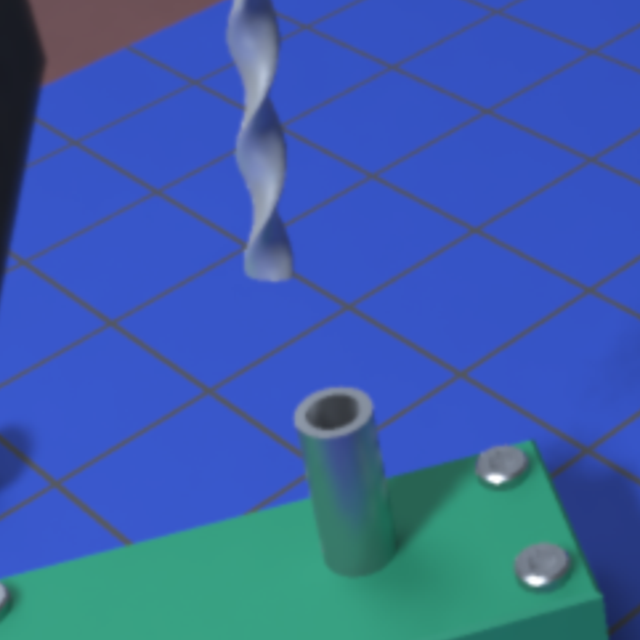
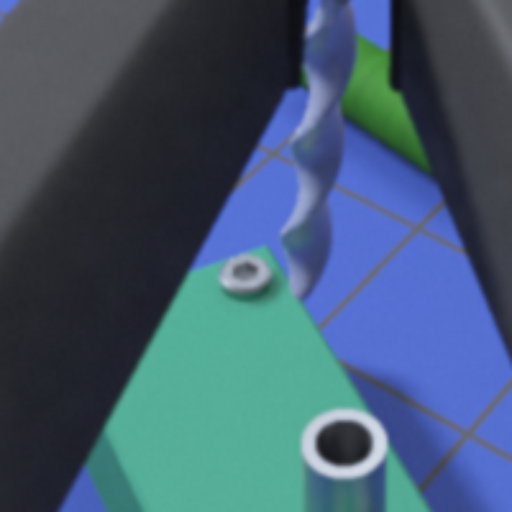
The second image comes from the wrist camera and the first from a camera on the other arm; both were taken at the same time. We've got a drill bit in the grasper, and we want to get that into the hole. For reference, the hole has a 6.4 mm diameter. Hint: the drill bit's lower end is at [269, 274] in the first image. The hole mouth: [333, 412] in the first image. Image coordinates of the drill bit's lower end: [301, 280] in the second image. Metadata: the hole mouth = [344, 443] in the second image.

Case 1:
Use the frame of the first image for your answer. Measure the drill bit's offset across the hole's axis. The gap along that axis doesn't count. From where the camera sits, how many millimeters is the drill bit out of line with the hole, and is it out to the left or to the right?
4 mm, to the left
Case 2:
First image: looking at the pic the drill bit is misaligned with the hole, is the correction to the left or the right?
to the right
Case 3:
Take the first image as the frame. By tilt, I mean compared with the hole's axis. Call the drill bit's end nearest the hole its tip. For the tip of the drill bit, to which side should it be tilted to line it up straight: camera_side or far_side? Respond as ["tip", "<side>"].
["tip", "far_side"]
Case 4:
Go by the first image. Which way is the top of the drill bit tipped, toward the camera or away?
away
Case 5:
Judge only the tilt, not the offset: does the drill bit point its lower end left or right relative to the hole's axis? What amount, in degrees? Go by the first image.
Left, 7°
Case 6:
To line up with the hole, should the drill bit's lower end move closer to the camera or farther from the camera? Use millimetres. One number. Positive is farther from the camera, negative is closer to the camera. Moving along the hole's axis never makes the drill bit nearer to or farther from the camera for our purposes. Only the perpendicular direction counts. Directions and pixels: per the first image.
3
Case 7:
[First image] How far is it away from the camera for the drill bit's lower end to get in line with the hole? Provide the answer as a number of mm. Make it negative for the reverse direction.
3
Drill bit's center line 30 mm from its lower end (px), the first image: [252, 19]
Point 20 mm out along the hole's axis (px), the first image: [305, 269]
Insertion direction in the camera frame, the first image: [0.10, 0.86, 0.50]
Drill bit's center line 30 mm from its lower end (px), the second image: [325, 73]
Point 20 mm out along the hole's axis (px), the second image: [343, 313]
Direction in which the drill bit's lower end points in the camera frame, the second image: [-0.11, 0.76, 0.64]
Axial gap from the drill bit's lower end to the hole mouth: 22 mm
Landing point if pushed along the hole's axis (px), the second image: [304, 425]
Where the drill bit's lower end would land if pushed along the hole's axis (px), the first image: [303, 435]
